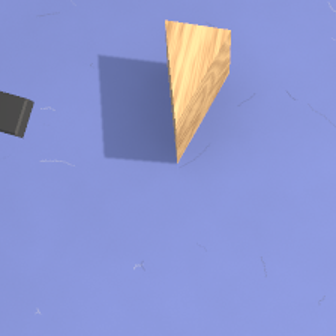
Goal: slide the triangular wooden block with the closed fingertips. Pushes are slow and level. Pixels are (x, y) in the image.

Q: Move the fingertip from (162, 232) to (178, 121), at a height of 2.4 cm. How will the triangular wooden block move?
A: It slides along with almost no turn.
